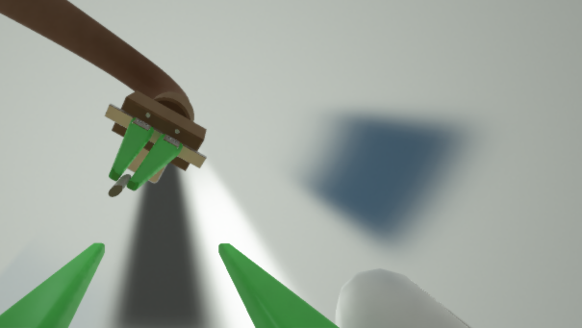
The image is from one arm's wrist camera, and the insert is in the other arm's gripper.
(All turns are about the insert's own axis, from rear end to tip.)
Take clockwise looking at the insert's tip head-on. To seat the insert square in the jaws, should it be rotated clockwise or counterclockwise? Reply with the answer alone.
Counterclockwise

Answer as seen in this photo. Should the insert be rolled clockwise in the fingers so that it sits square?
No

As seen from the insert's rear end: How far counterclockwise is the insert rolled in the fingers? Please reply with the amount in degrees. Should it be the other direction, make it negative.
24
